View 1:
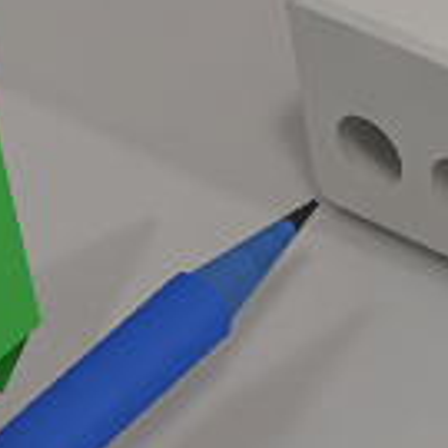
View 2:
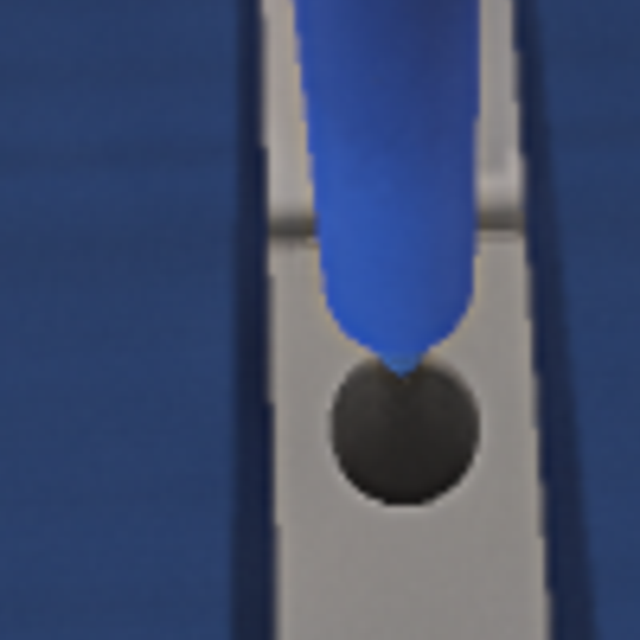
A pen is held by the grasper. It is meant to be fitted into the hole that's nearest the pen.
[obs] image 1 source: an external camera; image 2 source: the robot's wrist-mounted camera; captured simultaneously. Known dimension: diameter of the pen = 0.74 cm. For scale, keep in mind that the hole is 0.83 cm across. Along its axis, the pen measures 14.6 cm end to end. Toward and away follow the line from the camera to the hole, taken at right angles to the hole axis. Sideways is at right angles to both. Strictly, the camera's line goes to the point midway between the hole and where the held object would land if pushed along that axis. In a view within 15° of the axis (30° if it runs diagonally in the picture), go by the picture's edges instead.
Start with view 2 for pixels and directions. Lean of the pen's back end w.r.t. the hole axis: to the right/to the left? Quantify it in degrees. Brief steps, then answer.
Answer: Leading end at (402, 374)
30 mm back along its center line: (394, 178)
If it were straight, that would be at (393, 178)
The difference has a component of 0.8 px to the right
At about 22.35 px/mm, that's 0.8 / 22.35 = 0.0 mm
Its back end leans asin(0.0 / 30) = 0° that way
Answer: 0 degrees
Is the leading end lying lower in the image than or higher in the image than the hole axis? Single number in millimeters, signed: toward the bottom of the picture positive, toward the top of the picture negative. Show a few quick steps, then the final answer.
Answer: Leading end at (402, 374), hole at (404, 425)
Gap along the axis ≈ 8.2 mm
Pushed straight in, it lands at (404, 417)
Its miss has a component of 8.1 px toward the top of the picture
Scale that way ≈ 19.19 px/mm
Offset = 8.1 / 19.19 = 0.4 mm
Answer: -0.4
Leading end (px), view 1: (315, 202)
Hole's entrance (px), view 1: (369, 150)
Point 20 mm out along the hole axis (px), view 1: (233, 273)
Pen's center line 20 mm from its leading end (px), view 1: (174, 329)
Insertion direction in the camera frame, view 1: [0.59, -0.48, 0.65]
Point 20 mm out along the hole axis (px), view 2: (399, 313)
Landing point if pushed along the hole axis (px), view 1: (369, 154)
